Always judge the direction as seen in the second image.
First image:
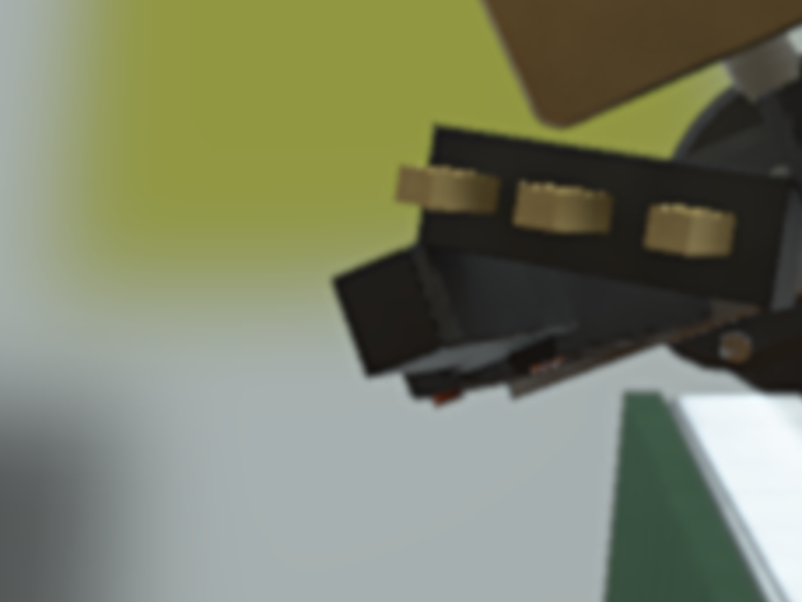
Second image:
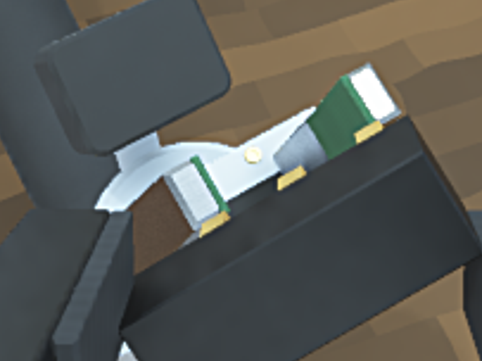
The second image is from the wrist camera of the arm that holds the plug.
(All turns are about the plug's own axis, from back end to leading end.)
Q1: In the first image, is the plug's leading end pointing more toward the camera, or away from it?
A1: Toward

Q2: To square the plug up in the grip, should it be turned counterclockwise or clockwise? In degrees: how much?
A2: Clockwise, 31.5°

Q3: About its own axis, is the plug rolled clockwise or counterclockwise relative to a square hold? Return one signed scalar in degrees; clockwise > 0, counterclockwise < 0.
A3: -31.5
